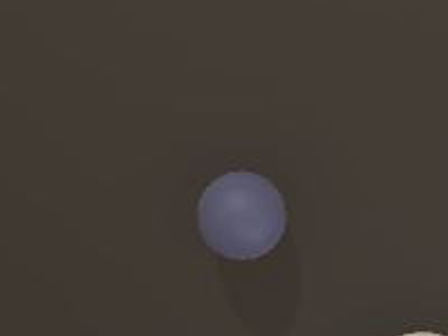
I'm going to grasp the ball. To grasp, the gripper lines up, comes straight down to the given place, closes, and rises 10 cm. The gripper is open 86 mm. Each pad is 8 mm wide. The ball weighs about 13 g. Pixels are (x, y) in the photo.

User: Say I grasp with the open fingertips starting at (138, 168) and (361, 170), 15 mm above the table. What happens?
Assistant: A finger catches its edge, and pushes it aside.
